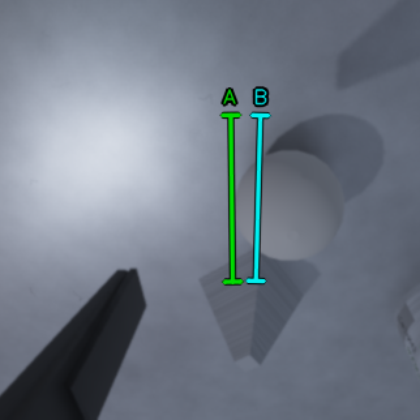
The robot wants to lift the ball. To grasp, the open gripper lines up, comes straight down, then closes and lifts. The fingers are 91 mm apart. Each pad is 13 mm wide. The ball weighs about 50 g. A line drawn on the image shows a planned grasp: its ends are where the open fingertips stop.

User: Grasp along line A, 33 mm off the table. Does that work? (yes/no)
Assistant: no
